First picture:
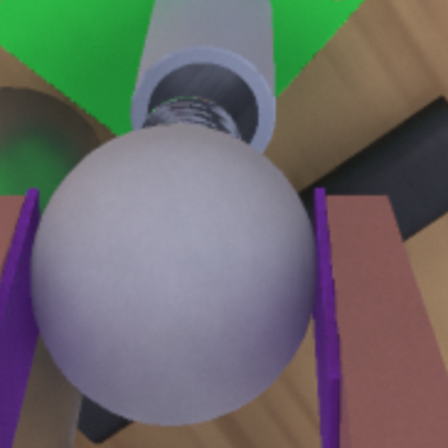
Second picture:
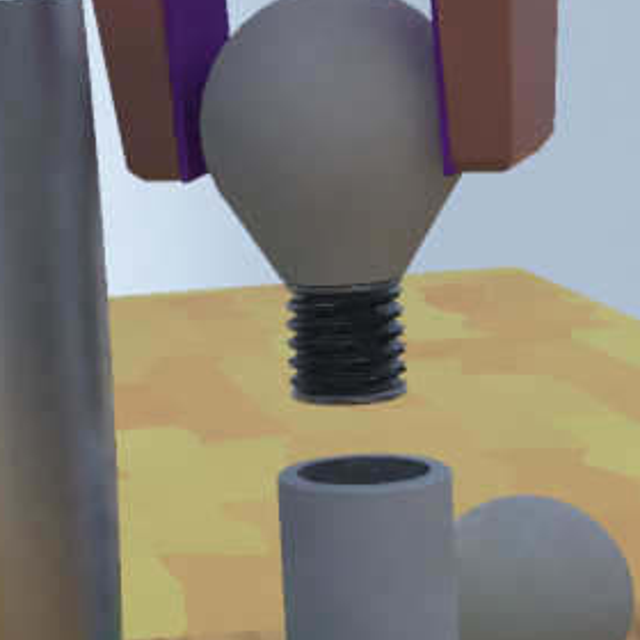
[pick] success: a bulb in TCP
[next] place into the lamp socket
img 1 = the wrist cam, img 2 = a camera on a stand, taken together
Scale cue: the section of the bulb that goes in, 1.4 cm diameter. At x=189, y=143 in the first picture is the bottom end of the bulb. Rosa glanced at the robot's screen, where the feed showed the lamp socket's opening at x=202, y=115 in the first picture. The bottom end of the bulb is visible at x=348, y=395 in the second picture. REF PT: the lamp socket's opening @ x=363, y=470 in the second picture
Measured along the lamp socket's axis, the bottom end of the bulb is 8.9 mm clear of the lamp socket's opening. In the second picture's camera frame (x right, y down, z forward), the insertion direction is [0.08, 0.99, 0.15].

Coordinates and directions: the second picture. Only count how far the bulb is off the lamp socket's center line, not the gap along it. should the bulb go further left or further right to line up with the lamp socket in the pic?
further right
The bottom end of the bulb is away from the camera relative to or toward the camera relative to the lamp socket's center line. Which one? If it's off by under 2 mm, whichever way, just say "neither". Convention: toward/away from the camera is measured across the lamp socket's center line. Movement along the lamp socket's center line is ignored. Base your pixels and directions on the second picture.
neither
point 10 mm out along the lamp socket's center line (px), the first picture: x=199, y=146
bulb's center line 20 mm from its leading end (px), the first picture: x=181, y=216
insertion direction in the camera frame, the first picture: [0.00, -0.24, 0.97]
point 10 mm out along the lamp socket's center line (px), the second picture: x=359, y=386
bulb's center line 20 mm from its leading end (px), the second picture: x=340, y=225
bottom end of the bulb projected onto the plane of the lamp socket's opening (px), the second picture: x=352, y=470
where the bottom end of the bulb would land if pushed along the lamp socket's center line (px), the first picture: x=192, y=115
